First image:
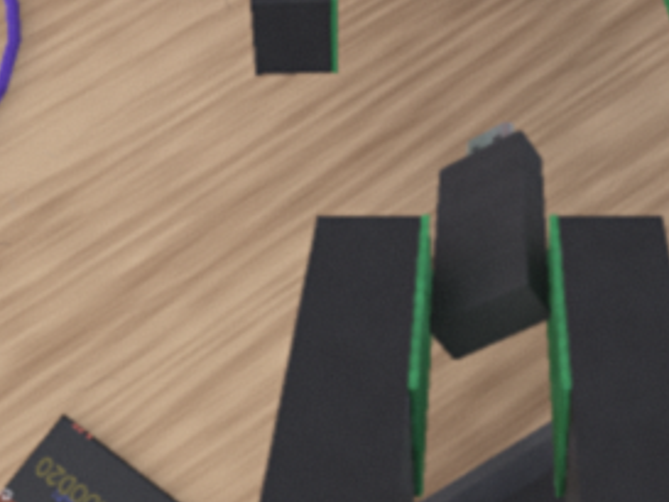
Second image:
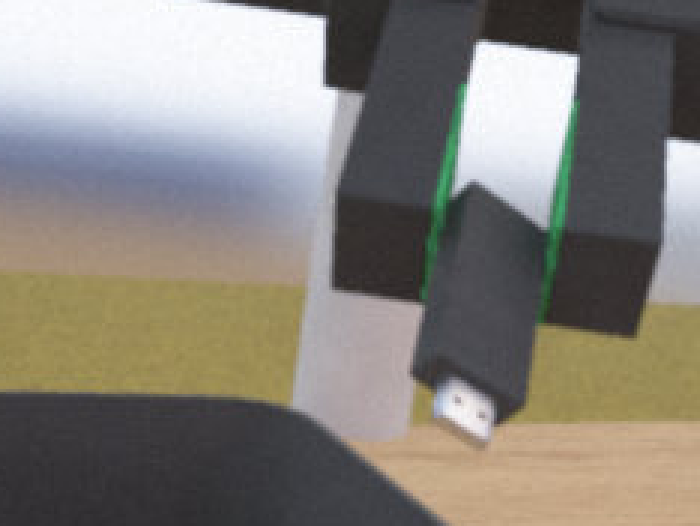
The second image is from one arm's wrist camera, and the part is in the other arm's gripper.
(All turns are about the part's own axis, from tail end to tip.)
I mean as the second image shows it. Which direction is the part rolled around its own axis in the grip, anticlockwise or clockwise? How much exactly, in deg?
31° clockwise
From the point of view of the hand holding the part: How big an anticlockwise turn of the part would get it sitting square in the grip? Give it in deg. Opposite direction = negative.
-31
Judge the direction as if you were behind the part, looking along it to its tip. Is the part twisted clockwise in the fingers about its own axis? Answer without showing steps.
No
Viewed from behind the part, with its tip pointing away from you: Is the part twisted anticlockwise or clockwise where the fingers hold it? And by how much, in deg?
31° anticlockwise
